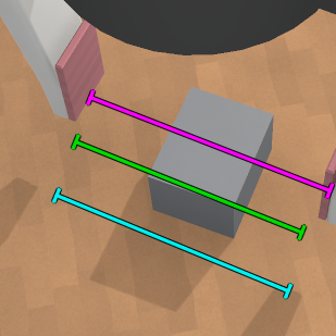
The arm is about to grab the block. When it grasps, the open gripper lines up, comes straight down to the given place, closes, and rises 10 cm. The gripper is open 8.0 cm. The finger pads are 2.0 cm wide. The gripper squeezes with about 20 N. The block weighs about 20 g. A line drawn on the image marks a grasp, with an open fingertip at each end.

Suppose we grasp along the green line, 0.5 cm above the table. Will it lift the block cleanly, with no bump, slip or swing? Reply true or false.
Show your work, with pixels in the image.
Open fingertips: (75, 141) and (301, 232)
Way in: clear.
The fingers overlap it by 1.9 cm from their tips.
Width at the pads: 2.8 cm
Once gripped, the pads press on it head-on.
Weight: about 20 g
Center of mass: (212, 162), 1.0 cm horizontally from the middle of where it's gripped
The pads can hold that.
Answer: true
